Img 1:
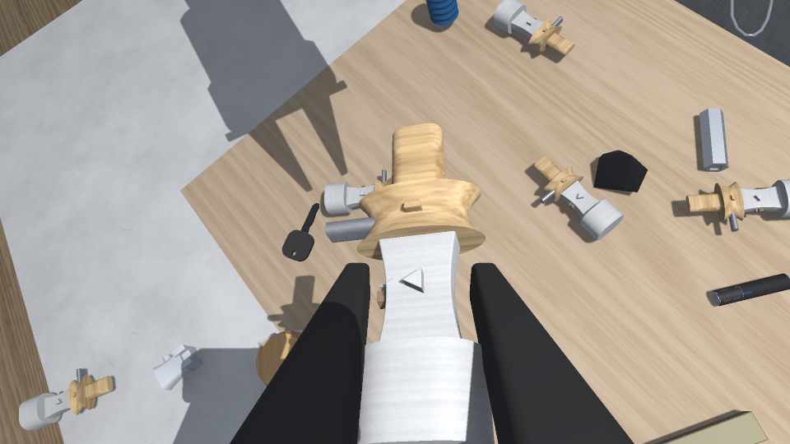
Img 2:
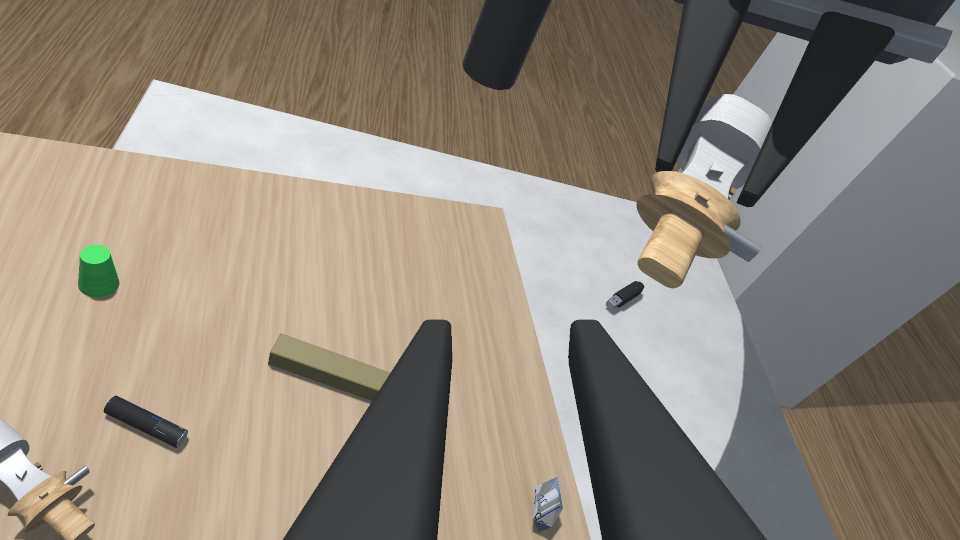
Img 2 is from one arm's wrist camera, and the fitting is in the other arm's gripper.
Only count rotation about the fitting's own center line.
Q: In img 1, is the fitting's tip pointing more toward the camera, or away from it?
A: away
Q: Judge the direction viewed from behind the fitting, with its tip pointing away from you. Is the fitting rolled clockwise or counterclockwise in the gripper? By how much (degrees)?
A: 13.1° counterclockwise
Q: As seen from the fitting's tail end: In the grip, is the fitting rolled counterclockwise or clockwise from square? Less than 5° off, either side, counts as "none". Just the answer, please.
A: counterclockwise
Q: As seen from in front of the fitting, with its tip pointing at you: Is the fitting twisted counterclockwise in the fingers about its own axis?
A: no
